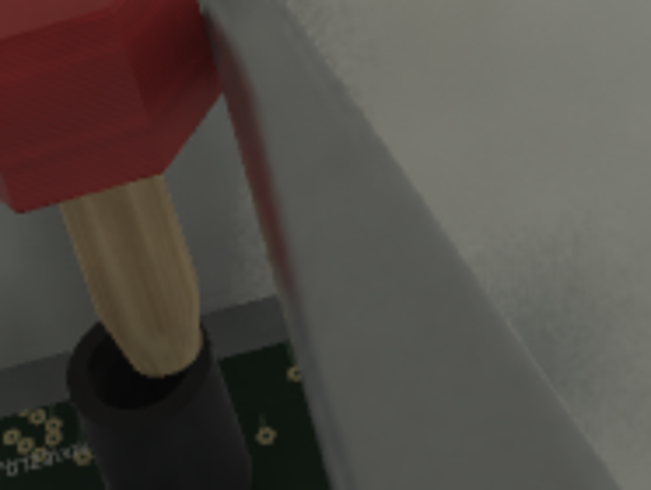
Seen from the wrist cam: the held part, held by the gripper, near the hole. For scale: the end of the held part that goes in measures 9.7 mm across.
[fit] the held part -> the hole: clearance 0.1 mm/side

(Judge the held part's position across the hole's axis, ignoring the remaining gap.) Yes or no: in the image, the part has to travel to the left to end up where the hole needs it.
Yes

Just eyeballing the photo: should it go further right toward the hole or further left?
It should go further left.

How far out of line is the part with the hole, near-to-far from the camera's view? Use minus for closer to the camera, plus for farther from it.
-0.7 mm

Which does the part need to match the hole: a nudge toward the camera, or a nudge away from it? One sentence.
It needs a nudge away from the camera.

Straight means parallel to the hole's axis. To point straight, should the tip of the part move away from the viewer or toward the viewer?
away
